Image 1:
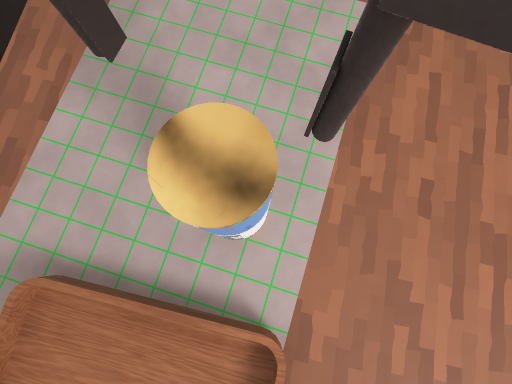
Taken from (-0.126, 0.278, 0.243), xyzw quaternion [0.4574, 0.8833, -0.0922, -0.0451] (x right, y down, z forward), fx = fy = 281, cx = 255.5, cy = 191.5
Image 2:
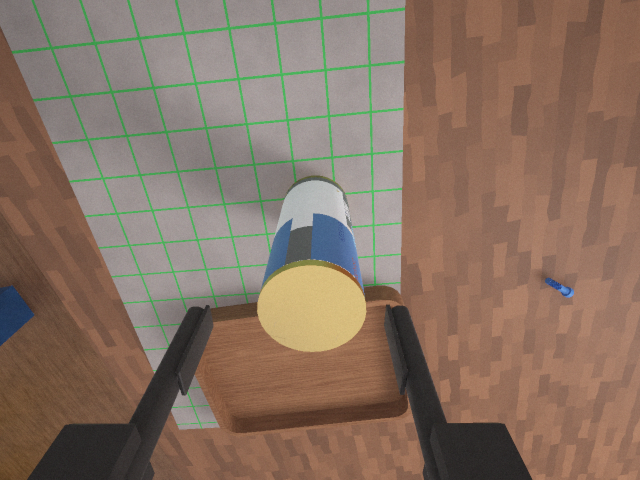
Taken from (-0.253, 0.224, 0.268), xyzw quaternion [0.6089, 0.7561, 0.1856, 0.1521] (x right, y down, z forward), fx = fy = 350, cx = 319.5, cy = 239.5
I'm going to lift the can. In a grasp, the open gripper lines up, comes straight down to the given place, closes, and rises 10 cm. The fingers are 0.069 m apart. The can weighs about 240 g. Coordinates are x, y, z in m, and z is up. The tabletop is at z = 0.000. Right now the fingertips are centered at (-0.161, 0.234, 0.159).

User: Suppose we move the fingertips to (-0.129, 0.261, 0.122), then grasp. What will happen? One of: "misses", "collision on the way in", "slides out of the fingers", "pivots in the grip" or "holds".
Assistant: collision on the way in

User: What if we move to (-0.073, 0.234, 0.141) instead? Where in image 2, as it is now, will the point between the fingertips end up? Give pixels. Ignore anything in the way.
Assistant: (271, 414)

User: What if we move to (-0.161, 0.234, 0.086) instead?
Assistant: (305, 233)

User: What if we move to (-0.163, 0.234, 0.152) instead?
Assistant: (299, 301)

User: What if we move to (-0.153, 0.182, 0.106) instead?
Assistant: (204, 244)

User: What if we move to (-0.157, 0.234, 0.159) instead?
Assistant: (296, 323)

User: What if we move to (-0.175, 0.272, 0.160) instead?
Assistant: (398, 305)

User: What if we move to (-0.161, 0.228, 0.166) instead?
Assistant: (281, 324)

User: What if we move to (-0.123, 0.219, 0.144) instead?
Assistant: (255, 349)
